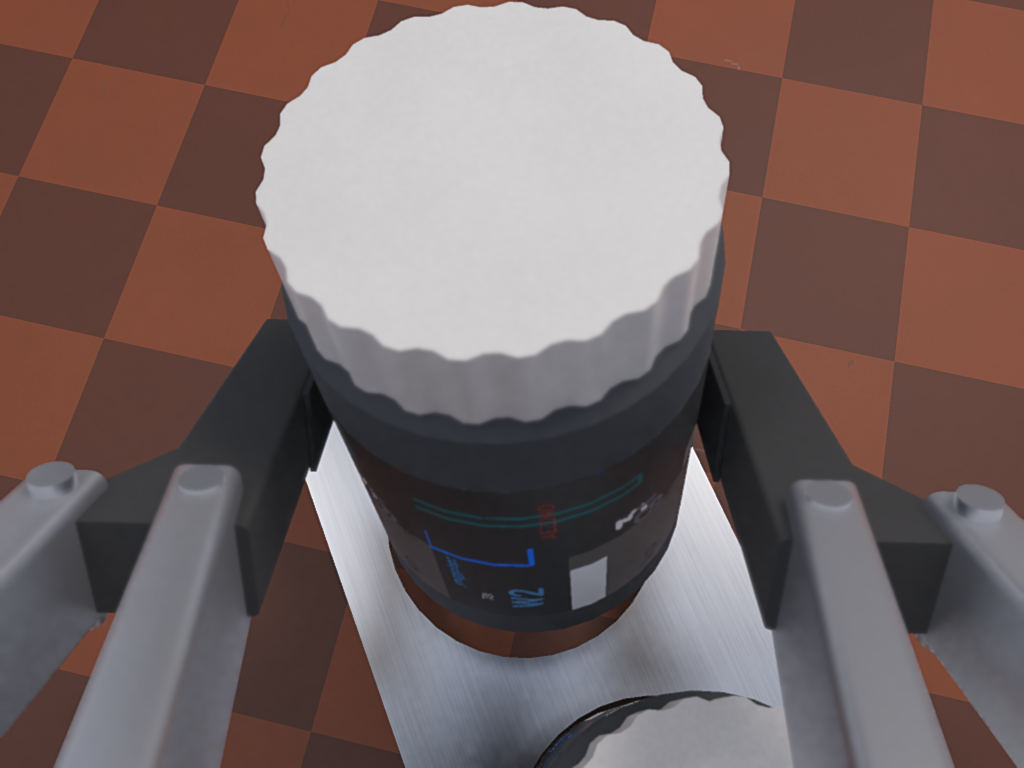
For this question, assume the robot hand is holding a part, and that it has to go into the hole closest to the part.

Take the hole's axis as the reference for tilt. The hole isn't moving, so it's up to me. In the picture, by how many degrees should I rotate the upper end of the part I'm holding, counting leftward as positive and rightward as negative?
-4°

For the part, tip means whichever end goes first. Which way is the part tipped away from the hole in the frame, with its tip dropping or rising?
dropping

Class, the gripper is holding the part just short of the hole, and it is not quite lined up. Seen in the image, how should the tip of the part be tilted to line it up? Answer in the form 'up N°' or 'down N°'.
up 11°

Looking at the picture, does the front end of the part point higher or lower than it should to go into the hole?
lower

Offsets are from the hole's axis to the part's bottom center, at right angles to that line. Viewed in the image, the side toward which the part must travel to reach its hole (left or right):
Left

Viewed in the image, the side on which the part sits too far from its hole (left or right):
Right

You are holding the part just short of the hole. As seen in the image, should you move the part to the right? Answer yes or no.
No
